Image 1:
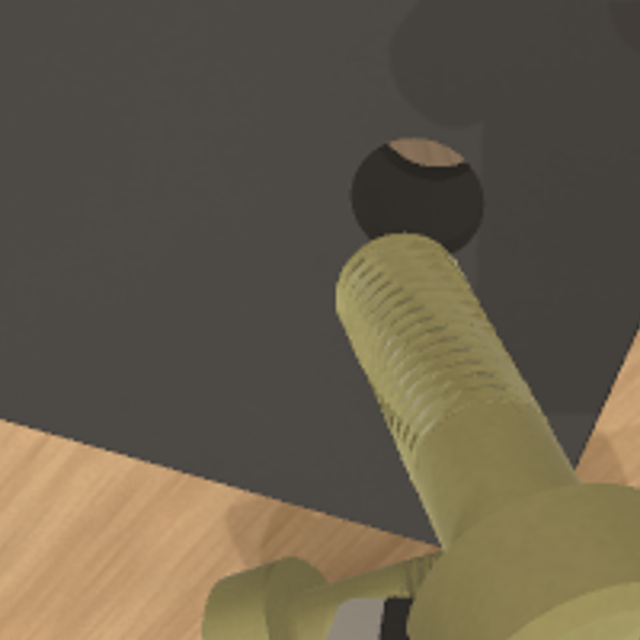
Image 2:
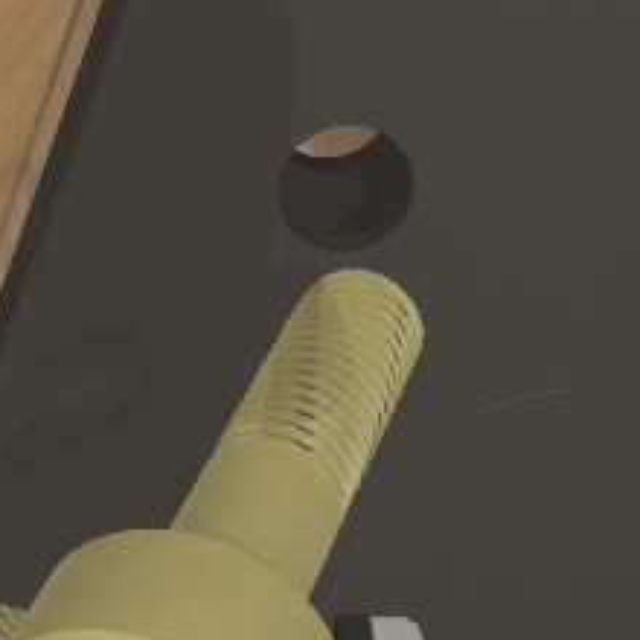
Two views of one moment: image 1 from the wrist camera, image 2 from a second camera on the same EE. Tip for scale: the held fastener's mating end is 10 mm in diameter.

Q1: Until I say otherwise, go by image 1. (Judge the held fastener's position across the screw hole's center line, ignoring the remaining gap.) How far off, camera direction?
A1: 2 mm too close to the camera.
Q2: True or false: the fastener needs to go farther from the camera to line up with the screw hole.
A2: True
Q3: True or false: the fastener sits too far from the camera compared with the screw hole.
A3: False
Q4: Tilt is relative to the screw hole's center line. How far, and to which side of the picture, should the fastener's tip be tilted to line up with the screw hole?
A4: 19° to the right
